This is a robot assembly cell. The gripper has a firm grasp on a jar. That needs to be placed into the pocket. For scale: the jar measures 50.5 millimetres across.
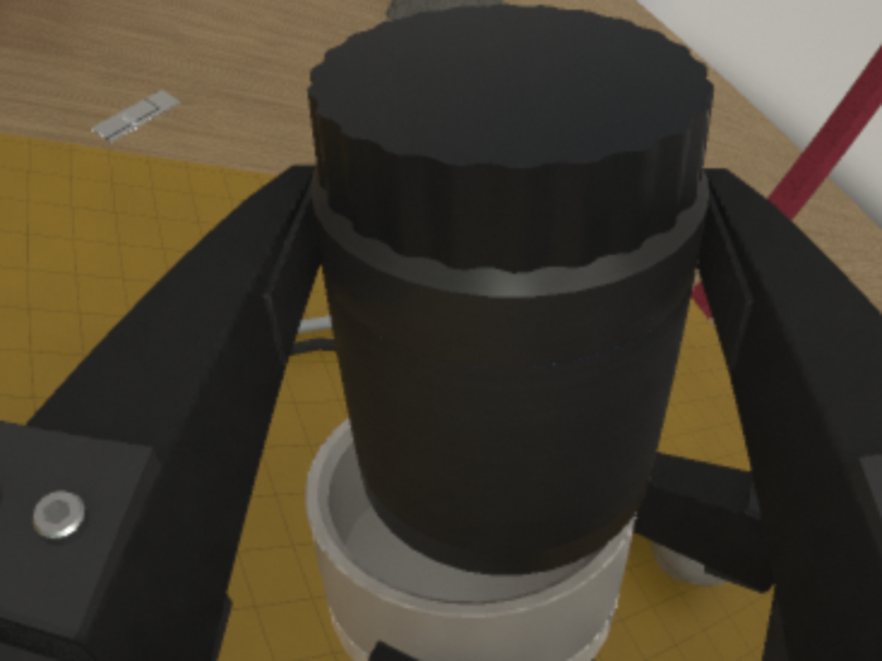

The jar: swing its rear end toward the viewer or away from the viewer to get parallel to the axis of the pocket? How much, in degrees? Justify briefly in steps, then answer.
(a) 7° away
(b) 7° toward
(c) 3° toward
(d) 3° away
If it were straight, the jar would be seen about 45° from end-on
It's seen about 38° from end-on
Its rear end leans 45 - 38 = 7° toward the viewer, so its leading end points away from the viewer
Answer: a

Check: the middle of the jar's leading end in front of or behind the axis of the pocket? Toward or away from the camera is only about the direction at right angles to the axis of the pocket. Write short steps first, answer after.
Leading end at (505, 457), pocket at (471, 480)
Gap along the axis ≈ 7.2 mm
Pushed straight in, it lands at (504, 484)
Its miss has a component of 4.3 px toward the viewer
Scale that way ≈ 3.91 px/mm
Offset = 4.3 / 3.91 = 1.1 mm
Answer: In front

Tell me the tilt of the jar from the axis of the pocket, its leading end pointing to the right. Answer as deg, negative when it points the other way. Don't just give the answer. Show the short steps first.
Leading end at (505, 457)
50 mm back along its center line: (509, 221)
If it were straight, that would be at (512, 197)
The difference has a component of 3.9 px to the left
At about 7.33 px/mm, that's 3.9 / 7.33 = 0.5 mm
Its rear end leans asin(0.5 / 50) = 1° that way, so its leading end points to the right
Answer: 1
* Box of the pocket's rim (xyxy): [327, 391, 615, 594]
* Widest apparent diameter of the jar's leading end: 265 px
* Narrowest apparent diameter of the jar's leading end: 205 px
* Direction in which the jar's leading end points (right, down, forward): [0.01, 0.87, 0.50]
